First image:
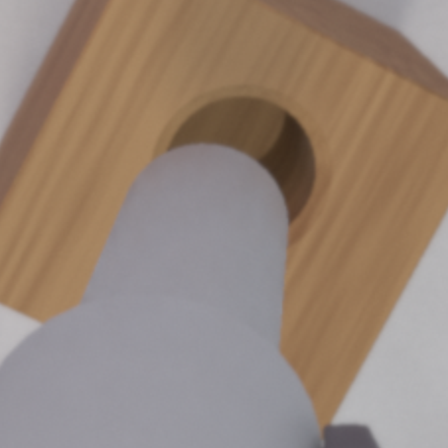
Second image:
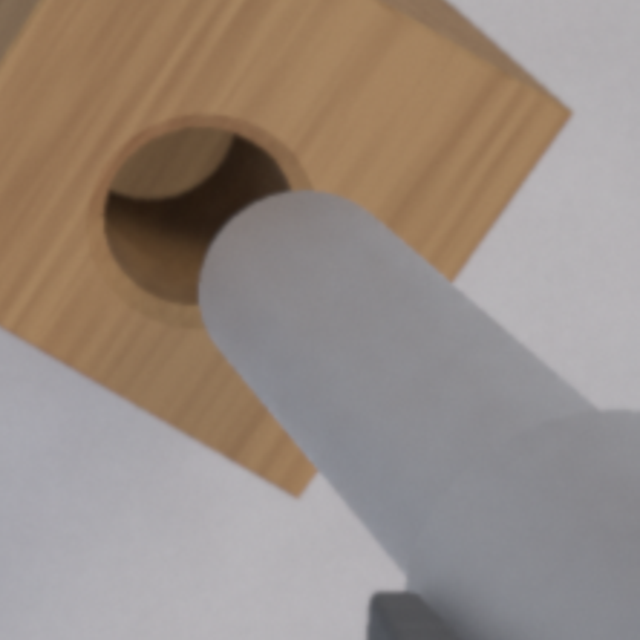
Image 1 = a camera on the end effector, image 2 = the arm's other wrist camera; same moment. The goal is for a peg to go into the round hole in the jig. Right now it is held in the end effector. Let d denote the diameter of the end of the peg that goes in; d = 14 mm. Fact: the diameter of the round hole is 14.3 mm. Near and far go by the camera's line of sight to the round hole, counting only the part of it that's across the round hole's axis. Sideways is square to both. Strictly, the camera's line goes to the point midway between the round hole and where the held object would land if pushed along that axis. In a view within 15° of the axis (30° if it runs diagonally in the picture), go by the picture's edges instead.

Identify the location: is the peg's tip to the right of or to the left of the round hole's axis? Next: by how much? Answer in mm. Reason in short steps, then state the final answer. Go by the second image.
Tip at [300, 287], round hole at [201, 222]
Gap along the axis ≈ 15.4 mm
Pushed straight in, it lands at [261, 220]
Its miss has a component of 53.7 px to the right
Scale that way ≈ 13.57 px/mm
Offset = 53.7 / 13.57 = 4.0 mm
Answer: 4.0 mm right

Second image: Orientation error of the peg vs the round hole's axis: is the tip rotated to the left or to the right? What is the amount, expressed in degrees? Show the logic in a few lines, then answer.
Tip at [300, 287]
30 mm back along its center line: [465, 456]
If it were straight, that would be at [398, 458]
The difference has a component of 60.2 px to the right
At about 17.83 px/mm, that's 60.2 / 17.83 = 3.4 mm
Its tail end leans asin(3.4 / 30) = 7° that way, so its tip points to the left
Answer: 7 degrees left
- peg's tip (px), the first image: [204, 224]
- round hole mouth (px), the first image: [241, 174]
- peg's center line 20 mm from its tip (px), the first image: [185, 302]
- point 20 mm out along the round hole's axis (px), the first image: [261, 233]
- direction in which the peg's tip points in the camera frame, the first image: [-0.01, -0.16, 0.99]
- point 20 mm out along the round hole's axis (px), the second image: [246, 312]
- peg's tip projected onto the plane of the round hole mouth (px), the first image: [194, 179]

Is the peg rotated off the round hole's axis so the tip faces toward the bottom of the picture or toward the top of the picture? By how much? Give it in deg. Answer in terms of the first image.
0 degrees

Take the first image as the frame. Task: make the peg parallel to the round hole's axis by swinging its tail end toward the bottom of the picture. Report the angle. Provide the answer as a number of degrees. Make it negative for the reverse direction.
0

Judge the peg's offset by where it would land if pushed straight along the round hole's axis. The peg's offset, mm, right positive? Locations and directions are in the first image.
-4.4 mm

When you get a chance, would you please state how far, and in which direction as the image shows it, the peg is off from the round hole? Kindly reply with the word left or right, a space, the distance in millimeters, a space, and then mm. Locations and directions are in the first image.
left 4.4 mm
